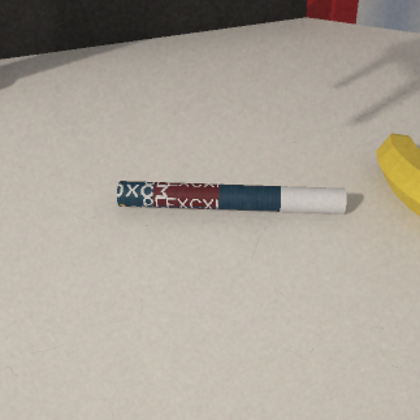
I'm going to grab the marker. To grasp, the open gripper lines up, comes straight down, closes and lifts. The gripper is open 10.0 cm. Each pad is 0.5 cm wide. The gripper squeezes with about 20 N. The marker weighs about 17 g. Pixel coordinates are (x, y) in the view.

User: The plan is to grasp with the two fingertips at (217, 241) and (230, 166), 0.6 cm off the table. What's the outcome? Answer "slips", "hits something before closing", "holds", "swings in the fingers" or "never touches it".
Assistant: holds
